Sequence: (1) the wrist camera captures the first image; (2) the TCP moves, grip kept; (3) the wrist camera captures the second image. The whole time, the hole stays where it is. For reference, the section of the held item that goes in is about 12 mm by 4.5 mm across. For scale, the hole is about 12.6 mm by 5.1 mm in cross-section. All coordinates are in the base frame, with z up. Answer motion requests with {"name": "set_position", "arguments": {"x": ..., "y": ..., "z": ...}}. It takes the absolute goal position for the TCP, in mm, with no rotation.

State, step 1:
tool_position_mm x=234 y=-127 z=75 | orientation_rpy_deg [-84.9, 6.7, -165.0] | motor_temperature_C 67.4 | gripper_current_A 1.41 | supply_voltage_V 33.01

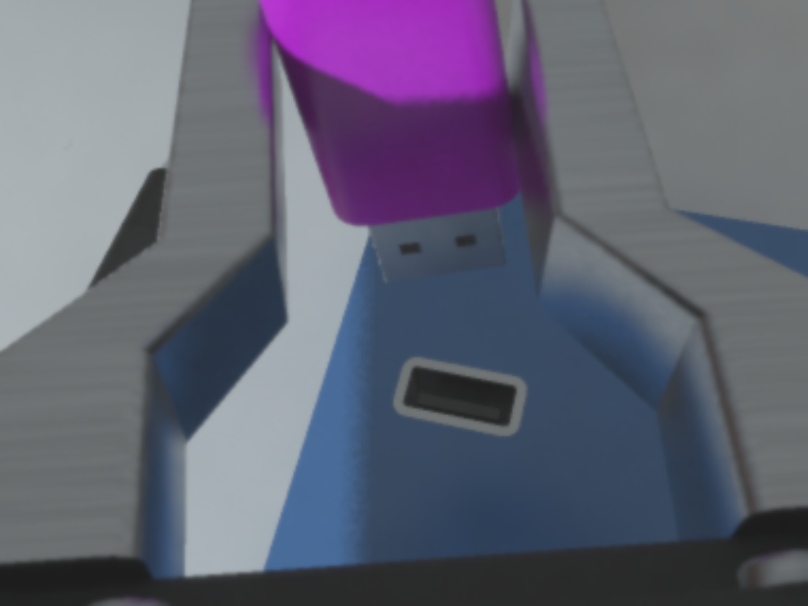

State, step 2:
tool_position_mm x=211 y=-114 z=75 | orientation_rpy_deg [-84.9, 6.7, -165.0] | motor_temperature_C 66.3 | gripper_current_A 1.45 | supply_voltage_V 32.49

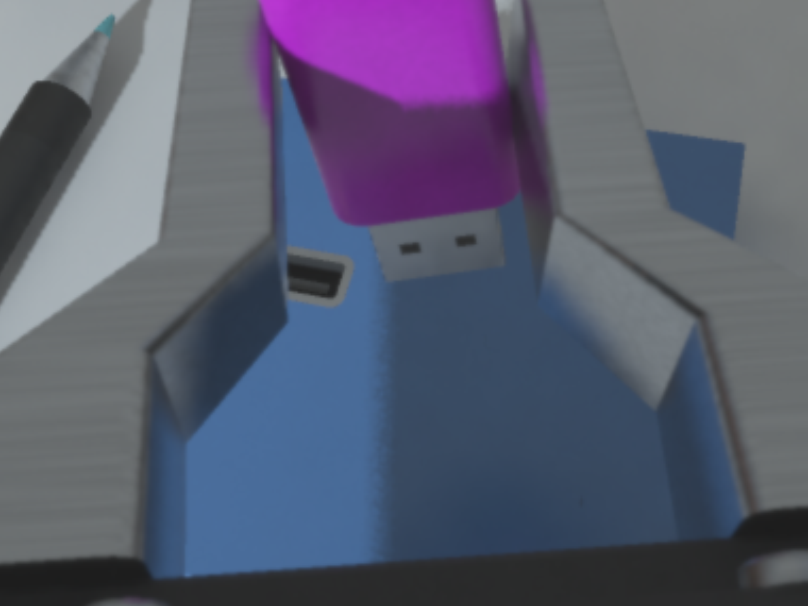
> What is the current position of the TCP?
x=211 y=-114 z=75

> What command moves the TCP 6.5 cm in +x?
{"name": "set_position", "arguments": {"x": 276, "y": -114, "z": 75}}

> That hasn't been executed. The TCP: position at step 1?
x=234 y=-127 z=75
